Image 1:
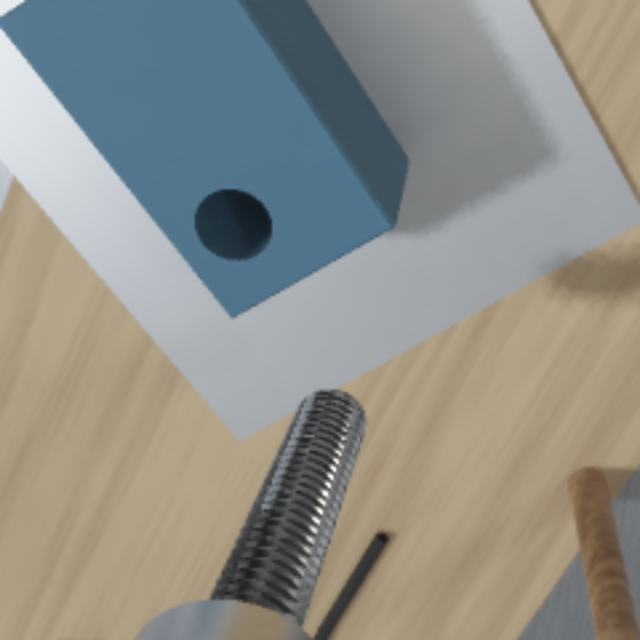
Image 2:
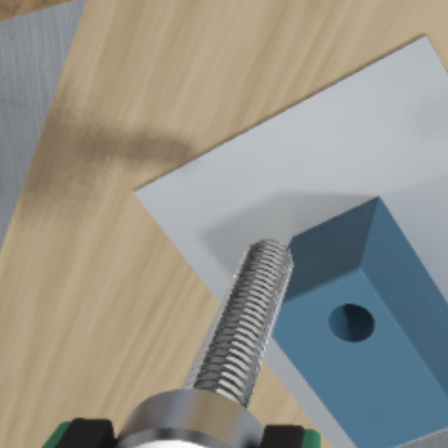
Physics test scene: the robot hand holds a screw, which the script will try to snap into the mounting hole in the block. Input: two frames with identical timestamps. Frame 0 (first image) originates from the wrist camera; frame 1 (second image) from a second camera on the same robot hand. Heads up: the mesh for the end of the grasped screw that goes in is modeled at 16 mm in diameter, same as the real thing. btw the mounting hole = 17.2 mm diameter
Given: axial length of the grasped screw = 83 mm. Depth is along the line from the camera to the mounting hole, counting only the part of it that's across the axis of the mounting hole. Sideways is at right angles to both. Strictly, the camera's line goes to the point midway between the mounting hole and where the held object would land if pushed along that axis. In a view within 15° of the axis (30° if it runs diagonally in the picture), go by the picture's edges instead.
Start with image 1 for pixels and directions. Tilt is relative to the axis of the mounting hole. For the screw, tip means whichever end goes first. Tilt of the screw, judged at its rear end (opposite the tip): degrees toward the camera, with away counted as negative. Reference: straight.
-2.0°
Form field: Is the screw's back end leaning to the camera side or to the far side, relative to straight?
The back end leans 2.0° to the far side.
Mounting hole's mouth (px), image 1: [233, 225]
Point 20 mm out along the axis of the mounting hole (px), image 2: [342, 361]
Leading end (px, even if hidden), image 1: [332, 417]
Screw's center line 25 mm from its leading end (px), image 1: [305, 486]
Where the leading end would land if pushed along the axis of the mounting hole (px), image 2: [285, 227]
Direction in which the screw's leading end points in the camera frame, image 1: [-0.01, -0.39, 0.92]
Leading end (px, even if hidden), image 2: [269, 259]
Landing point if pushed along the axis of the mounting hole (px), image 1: [343, 373]
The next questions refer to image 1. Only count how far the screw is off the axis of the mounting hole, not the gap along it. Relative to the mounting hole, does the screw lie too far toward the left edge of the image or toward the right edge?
It lies too far toward the right edge.
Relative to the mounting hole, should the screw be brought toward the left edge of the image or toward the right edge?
It should be brought toward the left edge.
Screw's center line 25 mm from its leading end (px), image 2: [249, 308]
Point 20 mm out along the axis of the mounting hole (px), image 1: [210, 258]
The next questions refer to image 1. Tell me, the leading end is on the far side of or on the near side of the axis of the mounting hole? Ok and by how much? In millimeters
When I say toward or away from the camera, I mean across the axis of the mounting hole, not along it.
25.4 mm to the far side
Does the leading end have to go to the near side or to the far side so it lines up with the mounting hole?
Near side
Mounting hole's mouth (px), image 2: [351, 323]
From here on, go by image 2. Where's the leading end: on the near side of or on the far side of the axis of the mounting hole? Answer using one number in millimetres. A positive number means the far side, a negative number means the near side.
-29.0
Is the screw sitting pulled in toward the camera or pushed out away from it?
Pulled in toward the camera, 29.0 mm.
